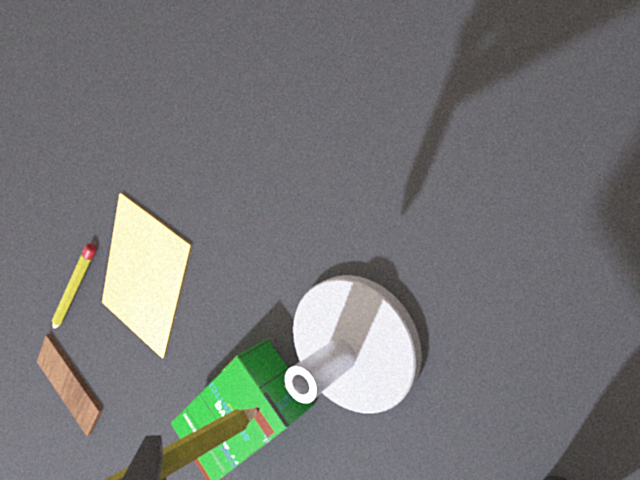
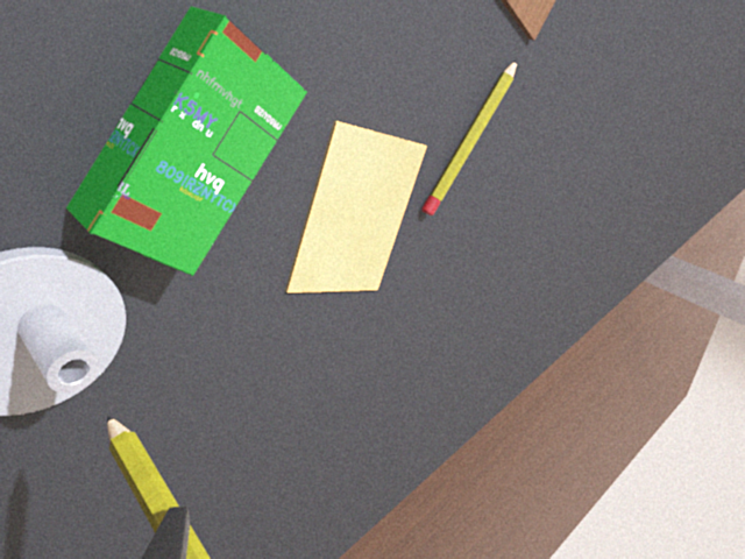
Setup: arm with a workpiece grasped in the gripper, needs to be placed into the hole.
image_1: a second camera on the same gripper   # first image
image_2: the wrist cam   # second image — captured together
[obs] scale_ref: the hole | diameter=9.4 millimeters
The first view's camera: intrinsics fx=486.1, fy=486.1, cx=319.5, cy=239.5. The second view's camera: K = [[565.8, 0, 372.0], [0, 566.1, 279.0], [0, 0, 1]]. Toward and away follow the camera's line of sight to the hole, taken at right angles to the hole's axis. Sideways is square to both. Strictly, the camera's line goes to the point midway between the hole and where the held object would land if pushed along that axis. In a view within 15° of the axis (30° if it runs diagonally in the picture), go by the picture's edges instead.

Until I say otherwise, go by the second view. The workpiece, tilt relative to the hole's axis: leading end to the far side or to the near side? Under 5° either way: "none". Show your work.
Leading end at x=108, y=416
50 mm back along its center line: x=182, y=546
If it were straight, that would be at x=182, y=529
The difference has a component of 13.8 px to the far side
At about 2.21 px/mm, that's 13.8 / 2.21 = 6.2 mm
Its tail end leans asin(6.2 / 50) = 7° that way, so its leading end points to the near side
Answer: Near side
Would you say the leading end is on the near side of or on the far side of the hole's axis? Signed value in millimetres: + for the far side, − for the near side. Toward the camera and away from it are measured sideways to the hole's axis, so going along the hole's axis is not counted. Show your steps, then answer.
The second view: leading end at x=108, y=416, hole at x=74, y=371
The first view: leading end at x=259, y=408, hole at x=300, y=384
Let g be the gap along the axis, d the offset away from the second view's camera, and s the offset to the right in the second view
s ≈ 1.1 mm
In the second view it looks 17.1 mm out along the axis: 0.62 g + 0.78 d = 17.1
In the first view it looks 18.1 mm out along the axis: 0.72 g - 0.4 d + 0.57 s = 18.1
Solving: g = 25.3 mm, d = 1.8 mm
Answer: 1.8
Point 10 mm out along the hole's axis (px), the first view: x=286, y=395
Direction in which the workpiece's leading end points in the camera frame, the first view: [0.53, -0.07, 0.84]
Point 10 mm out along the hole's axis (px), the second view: x=84, y=388
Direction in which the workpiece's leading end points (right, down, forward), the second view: [-0.64, -0.54, 0.55]
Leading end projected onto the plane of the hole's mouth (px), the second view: x=79, y=373
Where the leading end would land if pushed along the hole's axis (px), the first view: x=297, y=380
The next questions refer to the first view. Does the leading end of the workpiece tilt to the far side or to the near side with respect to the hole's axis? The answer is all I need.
Far side
